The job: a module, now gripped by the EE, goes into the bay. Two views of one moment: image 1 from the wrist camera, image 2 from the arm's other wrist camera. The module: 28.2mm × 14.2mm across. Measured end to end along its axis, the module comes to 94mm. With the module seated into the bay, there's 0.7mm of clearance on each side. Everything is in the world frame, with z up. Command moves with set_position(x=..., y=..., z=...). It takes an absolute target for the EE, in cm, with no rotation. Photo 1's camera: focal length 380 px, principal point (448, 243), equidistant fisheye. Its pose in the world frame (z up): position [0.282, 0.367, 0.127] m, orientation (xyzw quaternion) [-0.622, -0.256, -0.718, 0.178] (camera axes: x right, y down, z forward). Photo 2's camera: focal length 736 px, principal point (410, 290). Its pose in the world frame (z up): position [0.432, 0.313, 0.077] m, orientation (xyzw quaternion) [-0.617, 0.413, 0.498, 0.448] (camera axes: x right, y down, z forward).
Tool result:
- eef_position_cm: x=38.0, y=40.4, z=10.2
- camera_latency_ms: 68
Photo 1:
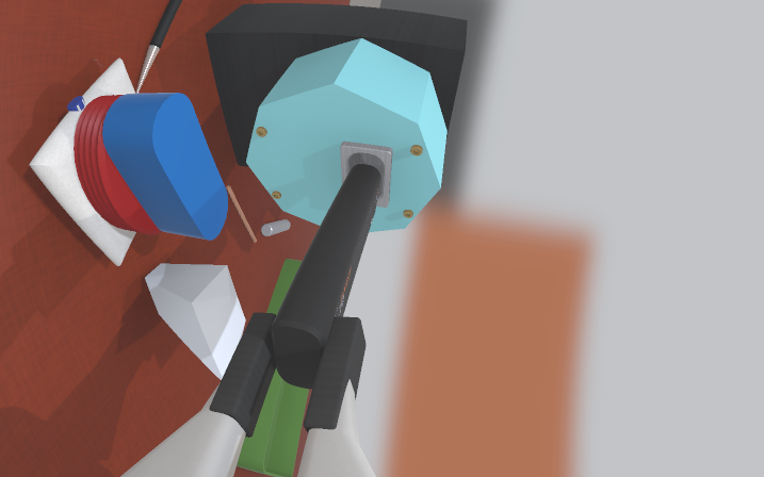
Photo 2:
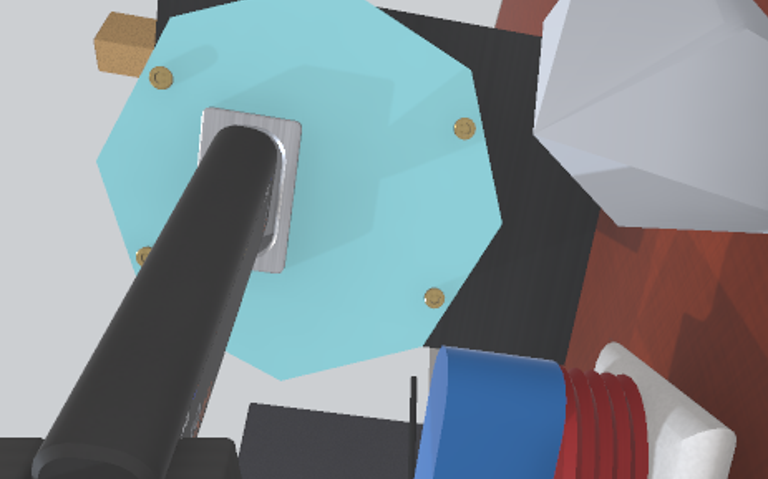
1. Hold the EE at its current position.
set_position(x=38.0, y=40.4, z=10.2)

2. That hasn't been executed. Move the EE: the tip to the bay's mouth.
set_position(x=37.7, y=40.9, z=10.2)
